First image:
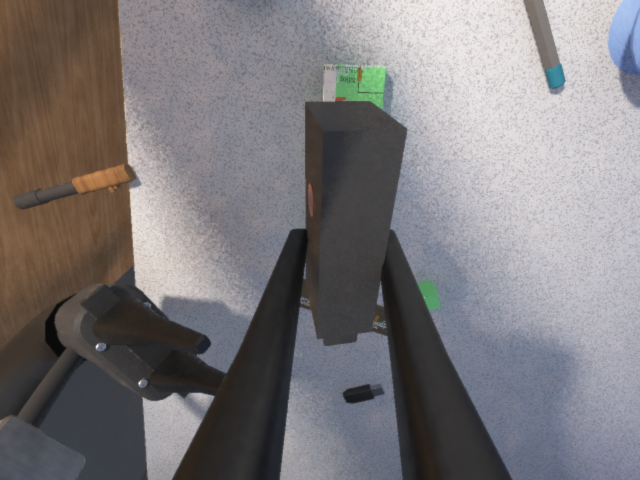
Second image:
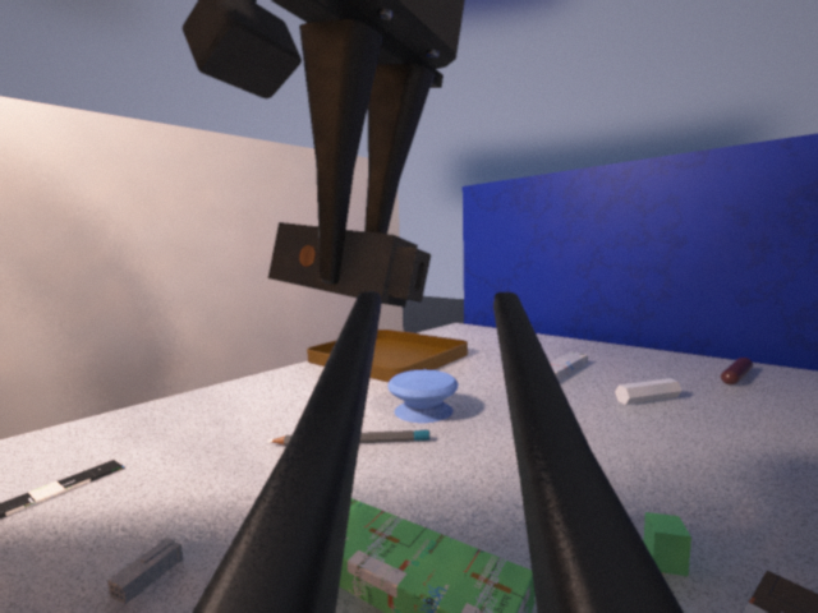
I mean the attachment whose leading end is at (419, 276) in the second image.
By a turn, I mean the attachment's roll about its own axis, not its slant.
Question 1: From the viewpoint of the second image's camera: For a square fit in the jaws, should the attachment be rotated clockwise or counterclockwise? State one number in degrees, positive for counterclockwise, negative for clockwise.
13
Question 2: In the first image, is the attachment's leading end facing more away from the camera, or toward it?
Away
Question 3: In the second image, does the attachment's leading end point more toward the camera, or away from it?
Toward
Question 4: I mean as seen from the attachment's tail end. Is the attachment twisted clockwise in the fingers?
No
